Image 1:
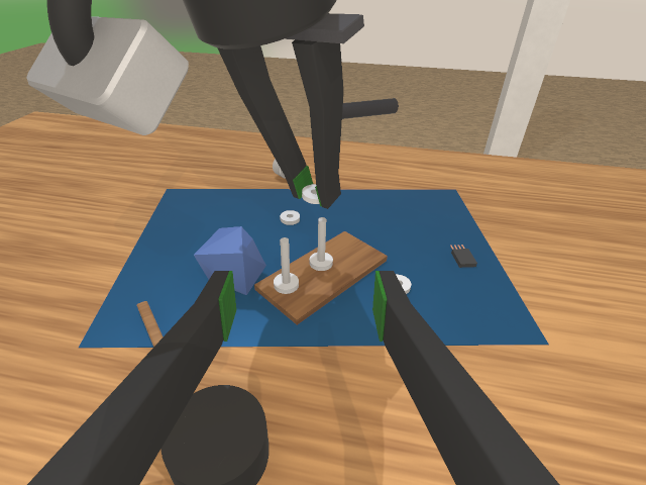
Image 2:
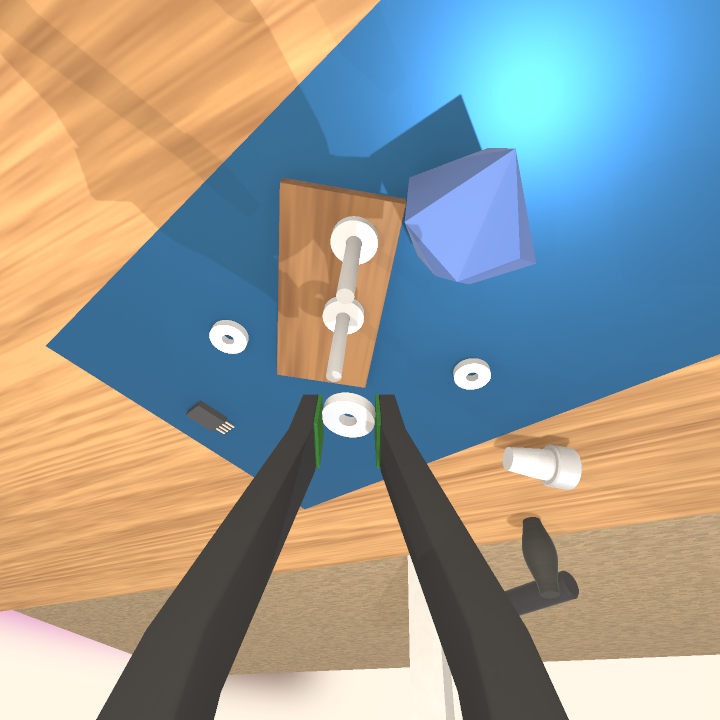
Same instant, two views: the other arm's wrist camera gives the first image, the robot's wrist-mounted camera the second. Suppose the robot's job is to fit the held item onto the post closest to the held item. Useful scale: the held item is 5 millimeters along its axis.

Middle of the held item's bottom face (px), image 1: (314, 196)
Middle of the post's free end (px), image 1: (322, 219)
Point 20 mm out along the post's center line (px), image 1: (322, 197)
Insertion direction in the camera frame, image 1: [-0.01, 0.80, 0.60]
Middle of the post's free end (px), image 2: (333, 376)
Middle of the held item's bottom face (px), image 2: (349, 410)
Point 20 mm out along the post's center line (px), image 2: (327, 413)
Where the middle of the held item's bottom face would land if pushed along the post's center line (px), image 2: (353, 378)
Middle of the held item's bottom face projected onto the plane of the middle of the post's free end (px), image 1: (314, 215)

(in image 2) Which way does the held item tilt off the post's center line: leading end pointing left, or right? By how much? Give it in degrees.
Right, 5°

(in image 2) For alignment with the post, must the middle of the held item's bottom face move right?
No

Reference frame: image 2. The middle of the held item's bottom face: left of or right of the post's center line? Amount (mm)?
Right, 8 mm
